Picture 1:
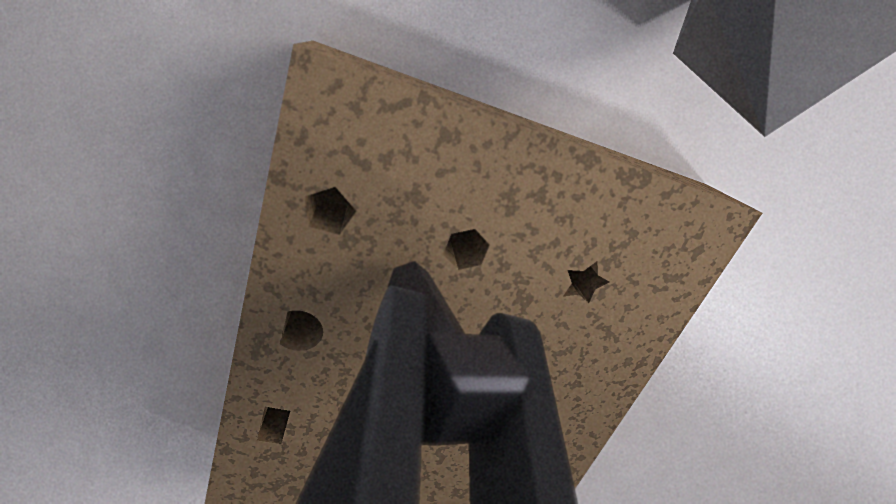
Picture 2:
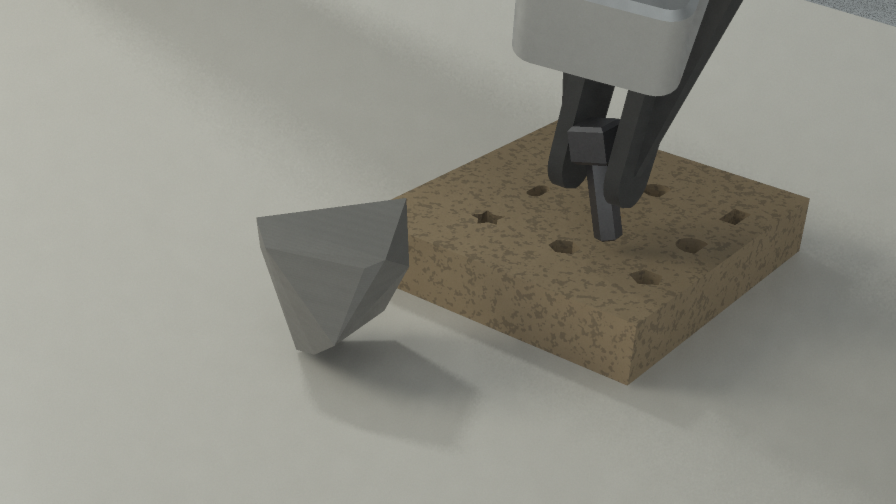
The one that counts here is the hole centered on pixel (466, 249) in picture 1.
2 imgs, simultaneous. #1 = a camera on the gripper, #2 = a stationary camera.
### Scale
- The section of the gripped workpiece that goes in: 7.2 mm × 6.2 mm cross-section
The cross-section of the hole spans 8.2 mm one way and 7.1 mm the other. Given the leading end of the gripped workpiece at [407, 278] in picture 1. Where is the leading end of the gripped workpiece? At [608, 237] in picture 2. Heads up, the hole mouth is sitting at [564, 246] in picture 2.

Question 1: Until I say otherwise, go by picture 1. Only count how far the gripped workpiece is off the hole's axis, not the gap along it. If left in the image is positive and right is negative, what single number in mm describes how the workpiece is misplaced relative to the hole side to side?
+10.6 mm
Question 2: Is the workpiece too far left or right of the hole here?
left
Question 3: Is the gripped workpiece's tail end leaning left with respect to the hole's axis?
No
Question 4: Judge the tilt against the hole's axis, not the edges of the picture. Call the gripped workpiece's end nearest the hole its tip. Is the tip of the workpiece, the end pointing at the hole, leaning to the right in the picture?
No
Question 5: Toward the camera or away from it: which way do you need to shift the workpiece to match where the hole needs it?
Toward
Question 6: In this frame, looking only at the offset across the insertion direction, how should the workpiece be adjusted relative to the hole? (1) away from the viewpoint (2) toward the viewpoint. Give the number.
2
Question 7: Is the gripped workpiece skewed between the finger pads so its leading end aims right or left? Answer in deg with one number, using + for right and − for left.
-14
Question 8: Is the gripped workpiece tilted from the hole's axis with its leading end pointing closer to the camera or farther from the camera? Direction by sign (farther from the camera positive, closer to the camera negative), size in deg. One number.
-6
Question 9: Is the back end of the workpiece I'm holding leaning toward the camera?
No.
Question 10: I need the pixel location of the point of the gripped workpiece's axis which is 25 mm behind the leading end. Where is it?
[463, 387]
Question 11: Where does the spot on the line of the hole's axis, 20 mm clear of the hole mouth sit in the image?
[488, 317]
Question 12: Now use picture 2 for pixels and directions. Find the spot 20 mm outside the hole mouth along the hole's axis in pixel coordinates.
[573, 173]
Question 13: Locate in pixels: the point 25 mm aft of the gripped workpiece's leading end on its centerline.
[597, 141]
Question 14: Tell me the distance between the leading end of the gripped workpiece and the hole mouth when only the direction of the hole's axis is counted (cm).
0.33 cm
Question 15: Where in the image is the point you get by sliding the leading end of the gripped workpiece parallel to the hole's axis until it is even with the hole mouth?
[606, 249]
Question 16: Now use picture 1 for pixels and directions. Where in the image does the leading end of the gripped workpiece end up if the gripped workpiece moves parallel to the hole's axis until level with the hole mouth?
[407, 268]
